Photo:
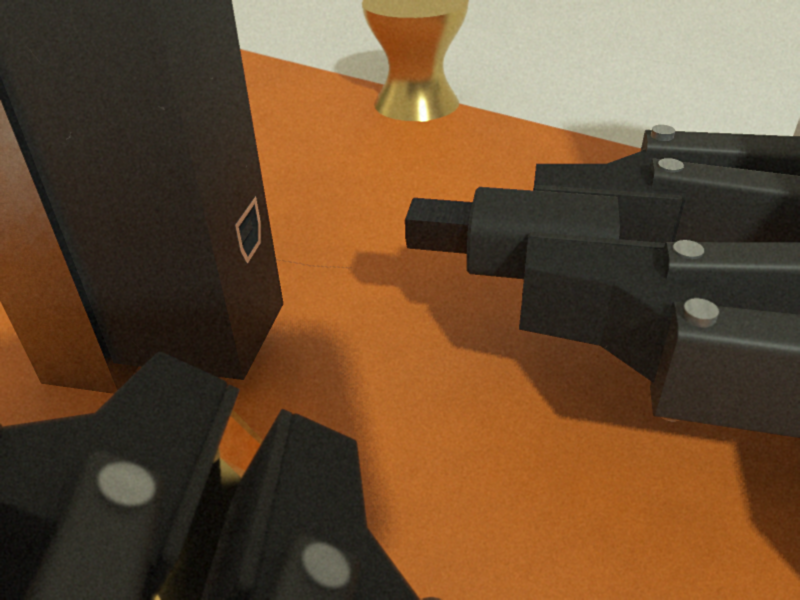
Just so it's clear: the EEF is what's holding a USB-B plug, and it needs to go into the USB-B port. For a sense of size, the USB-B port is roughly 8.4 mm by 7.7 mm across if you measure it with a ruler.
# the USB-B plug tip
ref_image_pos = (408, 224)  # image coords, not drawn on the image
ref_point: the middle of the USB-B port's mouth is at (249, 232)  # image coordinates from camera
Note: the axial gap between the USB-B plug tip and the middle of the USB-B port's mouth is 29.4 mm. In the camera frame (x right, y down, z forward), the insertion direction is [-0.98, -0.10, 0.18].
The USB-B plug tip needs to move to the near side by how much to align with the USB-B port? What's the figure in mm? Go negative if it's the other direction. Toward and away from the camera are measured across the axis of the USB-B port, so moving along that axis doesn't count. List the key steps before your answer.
Tip at (408, 224), USB-B port at (249, 232)
Gap along the axis ≈ 29.4 mm
Pushed straight in, it lands at (263, 212)
Its miss has a component of 12.2 px to the far side
Scale that way ≈ 1.96 px/mm
Offset = 12.2 / 1.96 = 6.2 mm
Final answer: 6.2
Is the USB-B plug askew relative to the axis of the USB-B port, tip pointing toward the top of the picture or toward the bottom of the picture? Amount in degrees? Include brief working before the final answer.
Tip at (408, 224)
20 mm back along its center line: (514, 233)
If it were straight, that would be at (514, 233)
The difference has a component of 0.0 px toward the bottom of the picture
At about 5.4 px/mm, that's 0.0 / 5.4 = 0.0 mm
Its back end leans asin(0.0 / 20) = 0° that way
Final answer: 0 degrees
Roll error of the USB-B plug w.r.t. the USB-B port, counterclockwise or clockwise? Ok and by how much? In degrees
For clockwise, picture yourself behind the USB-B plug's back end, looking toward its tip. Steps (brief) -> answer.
Across its tip, its midline runs from (408, 208) to (409, 240)
Matched to the USB-B port, that would run from (408, 208) to (409, 240)
So it's rolled about 0°
Final answer: 0 degrees
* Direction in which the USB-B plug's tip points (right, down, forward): [-0.98, -0.10, 0.18]
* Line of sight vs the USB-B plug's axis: 80 degrees
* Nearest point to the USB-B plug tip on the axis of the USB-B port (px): (401, 245)
